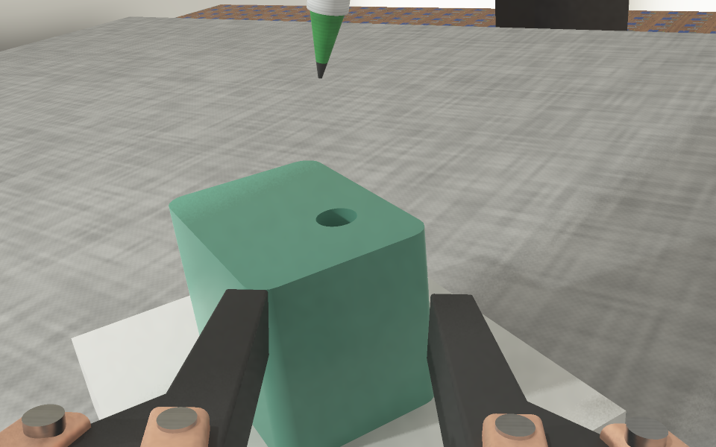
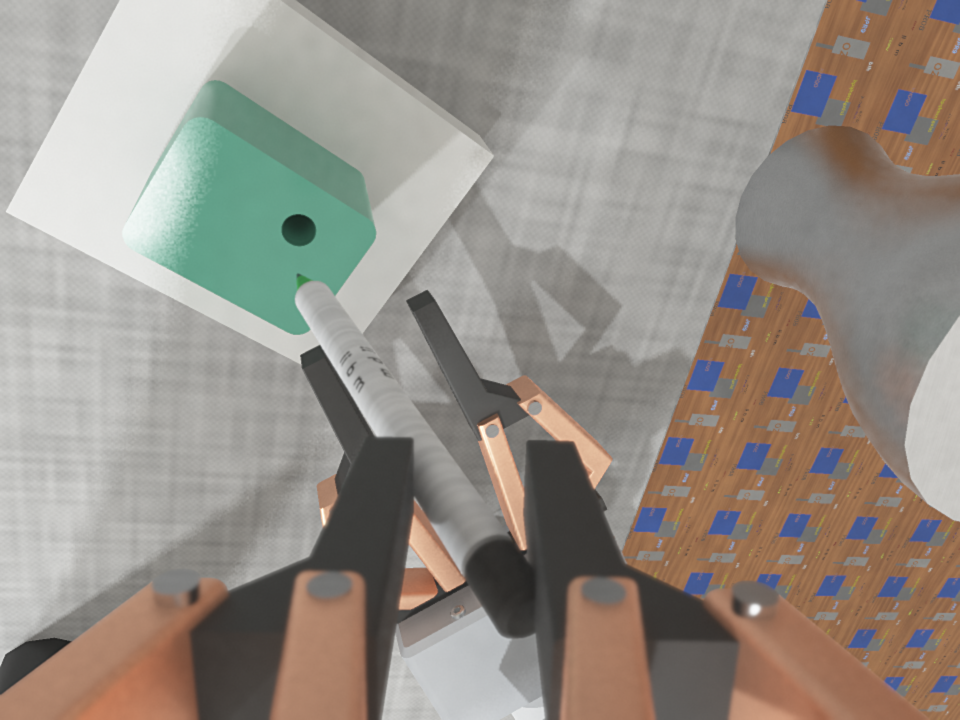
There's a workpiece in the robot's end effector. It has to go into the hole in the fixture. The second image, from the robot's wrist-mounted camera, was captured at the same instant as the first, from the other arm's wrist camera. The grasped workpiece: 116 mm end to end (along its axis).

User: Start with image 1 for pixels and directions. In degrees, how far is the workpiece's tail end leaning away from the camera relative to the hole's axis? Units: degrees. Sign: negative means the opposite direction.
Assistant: -6
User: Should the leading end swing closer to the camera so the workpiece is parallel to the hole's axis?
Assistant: yes
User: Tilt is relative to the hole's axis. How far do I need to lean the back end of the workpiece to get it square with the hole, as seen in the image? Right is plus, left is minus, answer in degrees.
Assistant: -13°
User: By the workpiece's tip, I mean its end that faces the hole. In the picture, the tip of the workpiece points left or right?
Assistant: left
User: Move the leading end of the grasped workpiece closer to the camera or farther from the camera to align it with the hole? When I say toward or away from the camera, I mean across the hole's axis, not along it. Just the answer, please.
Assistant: closer
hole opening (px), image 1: (336, 217)
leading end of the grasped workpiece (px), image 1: (320, 78)
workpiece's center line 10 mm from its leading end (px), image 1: (325, 29)
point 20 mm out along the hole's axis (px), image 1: (325, 131)
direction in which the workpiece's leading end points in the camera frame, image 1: [-0.13, 0.85, 0.51]
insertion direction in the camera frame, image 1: [0.10, 0.89, 0.44]
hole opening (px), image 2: (298, 230)
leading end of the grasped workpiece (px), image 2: (298, 274)
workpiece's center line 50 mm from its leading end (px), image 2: (363, 372)
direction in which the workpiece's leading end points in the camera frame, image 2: [-0.42, -0.45, 0.79]
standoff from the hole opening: 31 mm
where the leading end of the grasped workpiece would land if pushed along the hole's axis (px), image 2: (297, 227)
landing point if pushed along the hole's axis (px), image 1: (337, 215)
